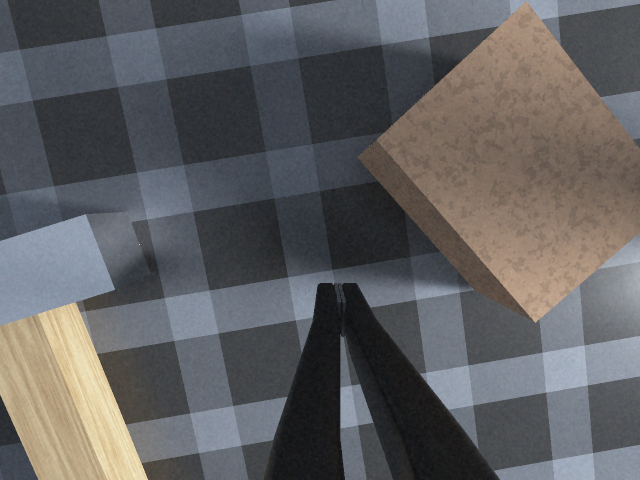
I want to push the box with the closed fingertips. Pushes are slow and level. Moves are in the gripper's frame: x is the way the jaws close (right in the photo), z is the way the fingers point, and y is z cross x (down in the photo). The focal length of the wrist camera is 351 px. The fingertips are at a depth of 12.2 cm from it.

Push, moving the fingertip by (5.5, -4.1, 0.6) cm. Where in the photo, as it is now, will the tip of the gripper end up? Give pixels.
(500, 178)

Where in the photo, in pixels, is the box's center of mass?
(494, 175)

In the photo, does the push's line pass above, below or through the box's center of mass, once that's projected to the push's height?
Through it

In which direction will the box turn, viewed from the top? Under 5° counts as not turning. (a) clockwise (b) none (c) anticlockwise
b

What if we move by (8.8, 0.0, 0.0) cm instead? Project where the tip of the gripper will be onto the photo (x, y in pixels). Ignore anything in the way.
(584, 297)

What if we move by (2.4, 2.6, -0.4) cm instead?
(403, 371)

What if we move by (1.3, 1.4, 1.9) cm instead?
(363, 312)
